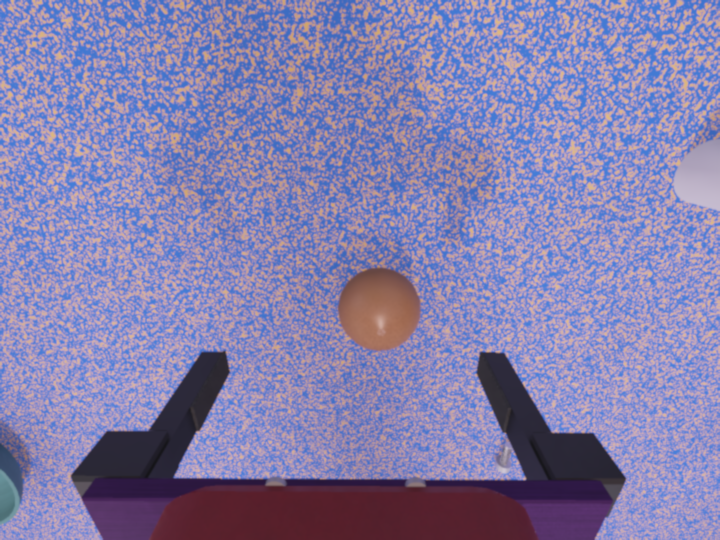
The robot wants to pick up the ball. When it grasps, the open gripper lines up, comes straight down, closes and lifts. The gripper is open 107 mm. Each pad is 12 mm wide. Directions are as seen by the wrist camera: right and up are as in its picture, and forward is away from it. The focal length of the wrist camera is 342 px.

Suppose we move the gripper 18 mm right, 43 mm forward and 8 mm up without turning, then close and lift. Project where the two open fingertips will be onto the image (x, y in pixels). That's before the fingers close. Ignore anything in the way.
[291, 326] and [484, 327]

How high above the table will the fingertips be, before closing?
25 mm

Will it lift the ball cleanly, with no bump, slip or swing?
Yes.

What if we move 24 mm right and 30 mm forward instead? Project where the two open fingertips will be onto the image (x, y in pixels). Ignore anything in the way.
[297, 345] and [505, 346]

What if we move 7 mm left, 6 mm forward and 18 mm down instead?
[218, 398] and [458, 399]
